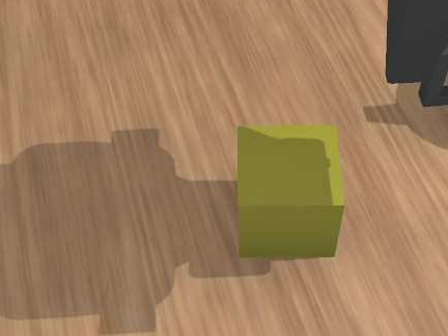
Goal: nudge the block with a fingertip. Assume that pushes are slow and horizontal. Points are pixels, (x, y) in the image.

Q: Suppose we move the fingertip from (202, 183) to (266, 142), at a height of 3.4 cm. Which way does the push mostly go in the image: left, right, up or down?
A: right

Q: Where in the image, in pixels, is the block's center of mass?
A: (286, 192)

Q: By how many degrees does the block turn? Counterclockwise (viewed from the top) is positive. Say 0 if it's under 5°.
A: -36
